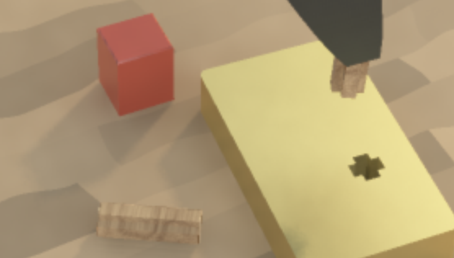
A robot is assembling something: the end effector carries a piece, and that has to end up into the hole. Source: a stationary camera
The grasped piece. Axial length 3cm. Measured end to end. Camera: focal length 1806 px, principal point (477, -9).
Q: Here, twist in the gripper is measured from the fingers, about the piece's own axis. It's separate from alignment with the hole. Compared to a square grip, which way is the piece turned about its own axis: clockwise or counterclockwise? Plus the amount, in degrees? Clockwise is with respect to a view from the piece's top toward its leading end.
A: 0°
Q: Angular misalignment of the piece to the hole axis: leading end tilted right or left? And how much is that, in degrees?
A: 4° left
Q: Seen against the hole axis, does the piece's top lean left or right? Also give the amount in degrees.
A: 4° right
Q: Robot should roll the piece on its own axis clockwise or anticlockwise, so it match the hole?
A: anticlockwise
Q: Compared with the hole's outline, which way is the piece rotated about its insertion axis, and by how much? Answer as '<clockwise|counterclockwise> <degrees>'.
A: clockwise 18
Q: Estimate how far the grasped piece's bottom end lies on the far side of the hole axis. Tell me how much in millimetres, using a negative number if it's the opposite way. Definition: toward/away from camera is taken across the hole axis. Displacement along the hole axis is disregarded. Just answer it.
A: 8.2
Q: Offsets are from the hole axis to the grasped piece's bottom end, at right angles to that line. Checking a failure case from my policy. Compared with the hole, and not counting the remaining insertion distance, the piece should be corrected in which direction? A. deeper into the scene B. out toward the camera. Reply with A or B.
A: B
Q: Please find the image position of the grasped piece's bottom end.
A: (346, 88)
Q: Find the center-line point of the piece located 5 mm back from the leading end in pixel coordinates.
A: (348, 75)
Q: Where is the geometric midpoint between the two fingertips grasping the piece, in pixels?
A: (359, 35)
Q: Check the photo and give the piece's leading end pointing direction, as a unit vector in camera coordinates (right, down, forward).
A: [-0.17, 0.79, 0.59]
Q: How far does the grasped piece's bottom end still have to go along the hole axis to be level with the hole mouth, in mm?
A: 24.7 mm
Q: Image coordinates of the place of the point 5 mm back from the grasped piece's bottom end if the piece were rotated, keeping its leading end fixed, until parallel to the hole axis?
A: (347, 76)
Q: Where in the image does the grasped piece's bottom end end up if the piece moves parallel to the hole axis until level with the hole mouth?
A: (342, 145)
